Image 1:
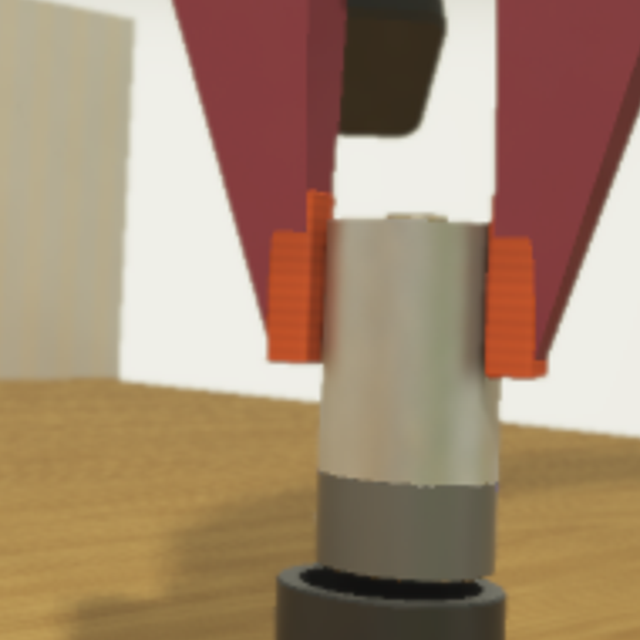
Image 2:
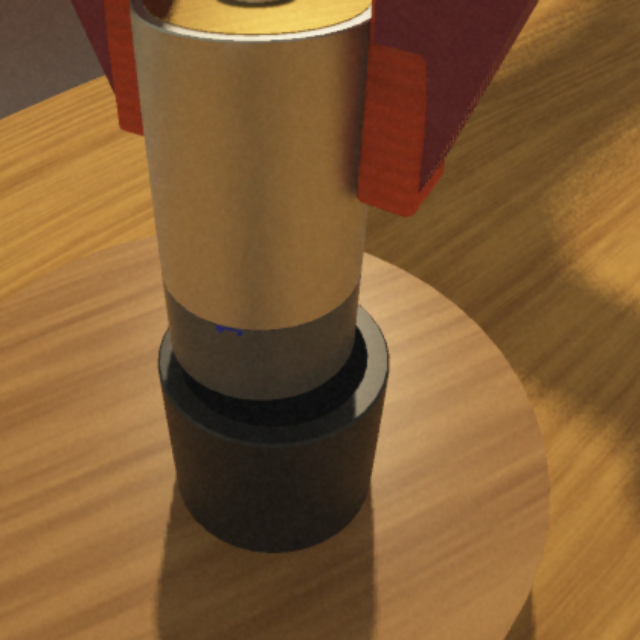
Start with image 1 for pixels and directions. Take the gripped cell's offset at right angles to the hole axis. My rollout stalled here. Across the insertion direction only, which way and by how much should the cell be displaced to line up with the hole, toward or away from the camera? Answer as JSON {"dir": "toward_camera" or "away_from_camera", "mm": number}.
{"dir": "away_from_camera", "mm": 1.3}

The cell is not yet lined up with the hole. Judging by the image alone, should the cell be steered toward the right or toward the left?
Toward the left

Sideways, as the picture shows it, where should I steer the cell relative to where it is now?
Further left

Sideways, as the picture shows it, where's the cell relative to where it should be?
Too far right
